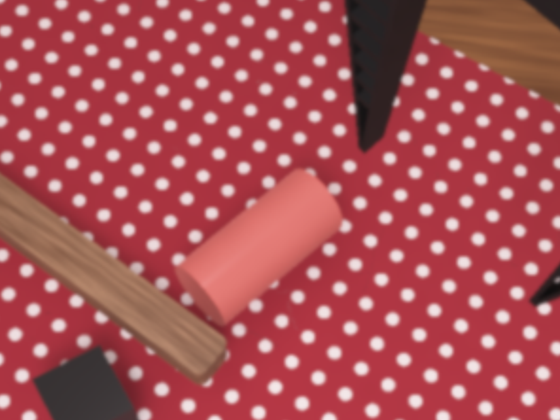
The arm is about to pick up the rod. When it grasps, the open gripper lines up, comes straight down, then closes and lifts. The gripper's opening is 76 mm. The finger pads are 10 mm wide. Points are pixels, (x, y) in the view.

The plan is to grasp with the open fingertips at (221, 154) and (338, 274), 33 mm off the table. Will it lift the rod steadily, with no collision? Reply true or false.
false
